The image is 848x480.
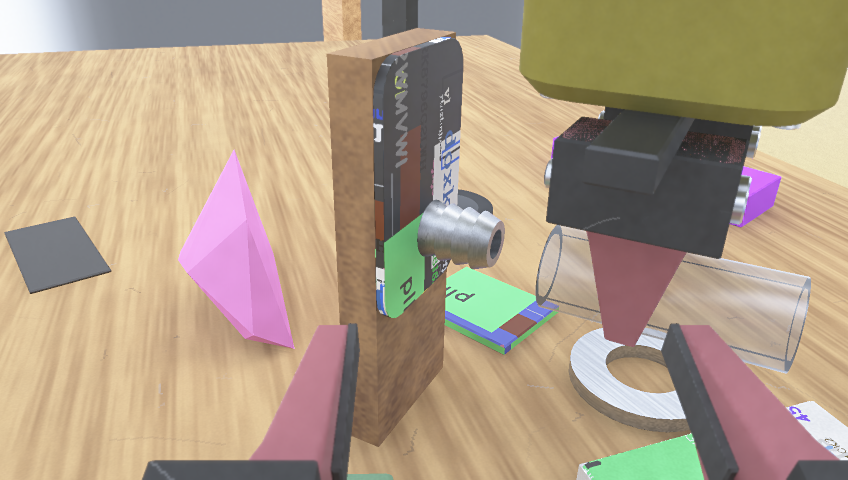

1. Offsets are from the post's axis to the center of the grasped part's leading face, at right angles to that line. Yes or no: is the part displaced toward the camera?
Yes
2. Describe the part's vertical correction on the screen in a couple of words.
Move it up
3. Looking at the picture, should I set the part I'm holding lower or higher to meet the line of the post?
higher
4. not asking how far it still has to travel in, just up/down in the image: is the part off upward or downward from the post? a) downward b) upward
a
